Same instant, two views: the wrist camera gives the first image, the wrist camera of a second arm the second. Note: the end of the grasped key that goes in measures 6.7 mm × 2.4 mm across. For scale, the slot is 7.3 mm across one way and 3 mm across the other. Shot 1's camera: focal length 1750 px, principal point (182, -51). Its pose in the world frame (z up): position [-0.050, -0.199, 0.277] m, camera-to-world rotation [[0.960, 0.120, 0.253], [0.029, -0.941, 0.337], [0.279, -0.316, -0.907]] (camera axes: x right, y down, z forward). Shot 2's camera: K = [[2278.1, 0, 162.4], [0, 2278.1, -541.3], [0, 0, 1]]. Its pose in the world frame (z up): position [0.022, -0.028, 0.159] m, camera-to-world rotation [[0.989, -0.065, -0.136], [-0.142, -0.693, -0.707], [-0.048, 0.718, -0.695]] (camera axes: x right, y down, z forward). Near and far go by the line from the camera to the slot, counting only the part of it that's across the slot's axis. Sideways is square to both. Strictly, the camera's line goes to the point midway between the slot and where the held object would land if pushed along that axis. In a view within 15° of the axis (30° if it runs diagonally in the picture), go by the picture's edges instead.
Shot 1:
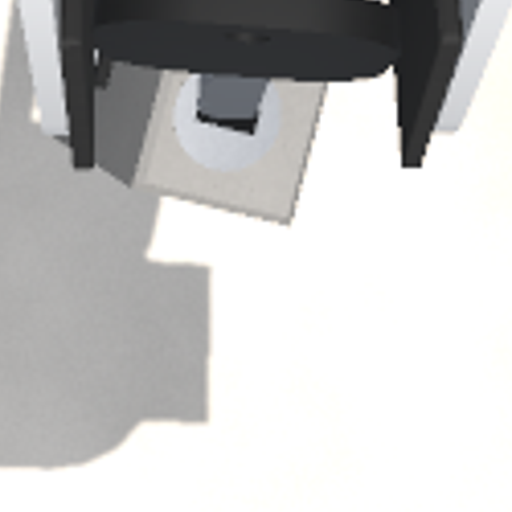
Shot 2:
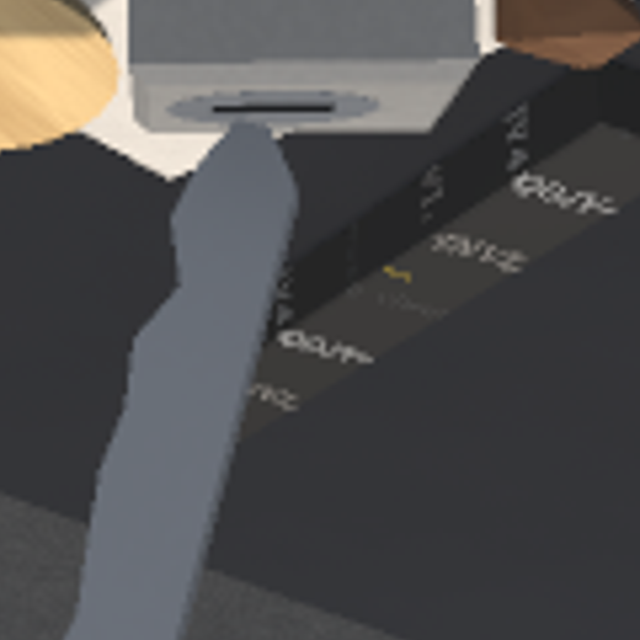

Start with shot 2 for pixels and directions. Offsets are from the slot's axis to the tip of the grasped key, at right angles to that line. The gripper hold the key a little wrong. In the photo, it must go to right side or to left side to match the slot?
Right side
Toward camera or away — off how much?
0.8 mm toward the camera.
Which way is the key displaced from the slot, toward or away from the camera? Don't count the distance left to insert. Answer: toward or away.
toward
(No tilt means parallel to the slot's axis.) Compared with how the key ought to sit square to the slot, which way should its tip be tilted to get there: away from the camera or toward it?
Toward it
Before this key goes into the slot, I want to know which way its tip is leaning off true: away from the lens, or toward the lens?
Away from the lens
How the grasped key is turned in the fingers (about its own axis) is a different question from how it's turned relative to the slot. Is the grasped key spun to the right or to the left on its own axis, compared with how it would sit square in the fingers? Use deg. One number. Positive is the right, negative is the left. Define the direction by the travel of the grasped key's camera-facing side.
+5
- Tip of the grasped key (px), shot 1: (224, 107)
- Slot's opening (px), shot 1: (228, 115)
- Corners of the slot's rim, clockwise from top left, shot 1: (201, 94), (260, 109), (254, 135), (194, 120)
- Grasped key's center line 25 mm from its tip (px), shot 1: (233, 73)
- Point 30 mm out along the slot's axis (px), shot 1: (317, 150)
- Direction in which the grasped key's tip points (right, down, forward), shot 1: [-0.01, 0.22, 0.97]
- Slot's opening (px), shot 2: (273, 108)
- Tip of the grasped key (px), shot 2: (255, 131)
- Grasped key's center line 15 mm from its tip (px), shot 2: (183, 389)
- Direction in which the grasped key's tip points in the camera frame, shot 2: [0.29, -0.79, 0.55]
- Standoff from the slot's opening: 1.4 mm
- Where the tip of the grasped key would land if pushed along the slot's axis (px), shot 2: (254, 106)
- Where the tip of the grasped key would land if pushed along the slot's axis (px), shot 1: (220, 106)
